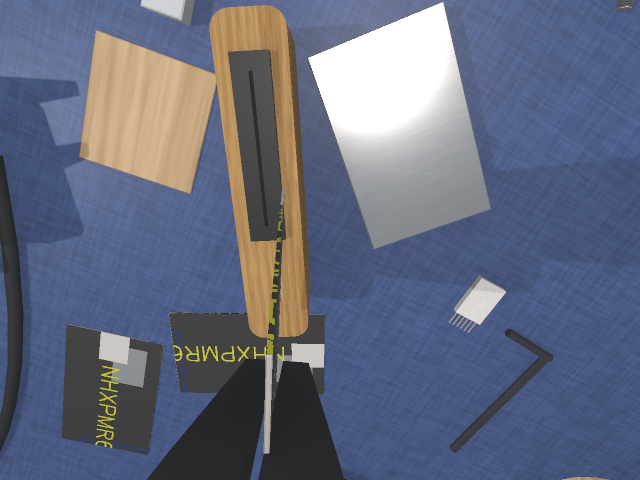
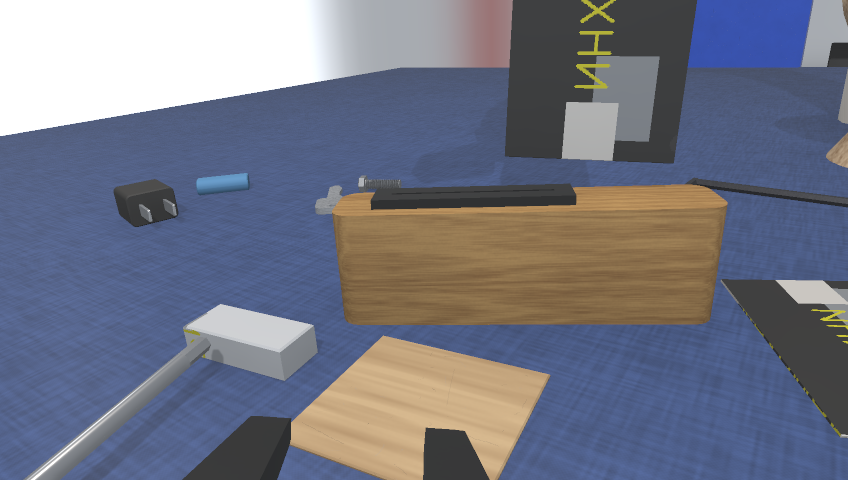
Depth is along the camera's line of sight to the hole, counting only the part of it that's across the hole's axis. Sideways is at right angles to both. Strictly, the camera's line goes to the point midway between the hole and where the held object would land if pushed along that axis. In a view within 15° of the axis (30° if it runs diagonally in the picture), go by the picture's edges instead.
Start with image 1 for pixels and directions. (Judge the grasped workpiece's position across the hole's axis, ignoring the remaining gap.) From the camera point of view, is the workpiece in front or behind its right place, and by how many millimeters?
Behind, 29.6 mm
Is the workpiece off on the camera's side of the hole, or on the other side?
the other side
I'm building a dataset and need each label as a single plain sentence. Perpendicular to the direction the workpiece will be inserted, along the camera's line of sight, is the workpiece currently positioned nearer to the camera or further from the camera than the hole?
It is positioned further from the camera.
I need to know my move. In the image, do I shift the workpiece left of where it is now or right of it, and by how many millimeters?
Left of it, 24.6 mm
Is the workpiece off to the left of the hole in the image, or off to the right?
It's off to the right.
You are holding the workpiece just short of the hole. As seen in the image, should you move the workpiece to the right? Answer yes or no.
No
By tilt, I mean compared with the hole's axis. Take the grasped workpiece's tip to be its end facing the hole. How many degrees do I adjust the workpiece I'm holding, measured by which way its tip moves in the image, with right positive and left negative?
5.1°
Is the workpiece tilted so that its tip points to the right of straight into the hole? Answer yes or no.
no
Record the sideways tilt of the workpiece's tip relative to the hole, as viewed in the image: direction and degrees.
Left, 5.1°
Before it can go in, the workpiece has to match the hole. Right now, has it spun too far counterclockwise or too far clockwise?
clockwise
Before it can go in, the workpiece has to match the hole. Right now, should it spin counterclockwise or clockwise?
counterclockwise
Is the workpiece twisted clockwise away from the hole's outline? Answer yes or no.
Yes
